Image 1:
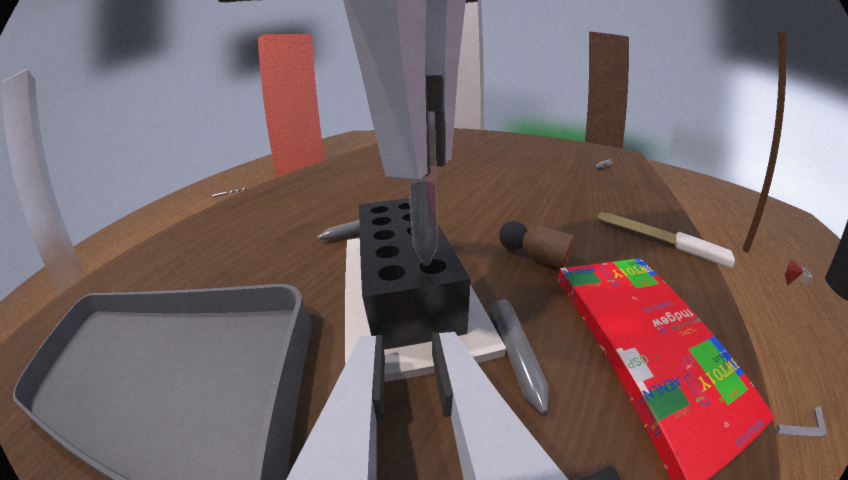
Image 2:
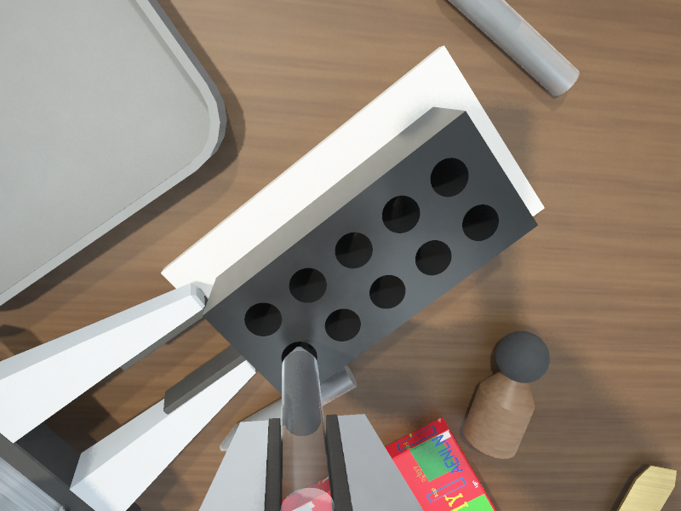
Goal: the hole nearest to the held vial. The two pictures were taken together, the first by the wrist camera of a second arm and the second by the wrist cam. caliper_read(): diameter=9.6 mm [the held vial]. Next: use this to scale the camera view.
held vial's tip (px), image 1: [426, 264]
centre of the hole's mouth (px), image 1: [432, 266]
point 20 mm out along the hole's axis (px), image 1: [430, 218]
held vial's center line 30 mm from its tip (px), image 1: [422, 189]
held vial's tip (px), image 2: [299, 350]
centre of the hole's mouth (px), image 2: [299, 357]
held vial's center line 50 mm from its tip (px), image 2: [306, 483]
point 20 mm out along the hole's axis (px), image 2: [301, 399]
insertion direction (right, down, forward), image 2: [-0.11, -0.32, 0.94]
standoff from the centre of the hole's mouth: 0.3 mm
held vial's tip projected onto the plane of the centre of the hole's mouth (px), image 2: [298, 349]
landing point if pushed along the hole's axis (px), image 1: [426, 264]
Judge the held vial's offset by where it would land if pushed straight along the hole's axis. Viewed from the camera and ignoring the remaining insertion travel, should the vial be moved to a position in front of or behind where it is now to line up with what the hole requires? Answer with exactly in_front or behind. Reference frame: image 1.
in_front
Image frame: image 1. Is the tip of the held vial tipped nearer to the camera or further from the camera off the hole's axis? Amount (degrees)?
0°
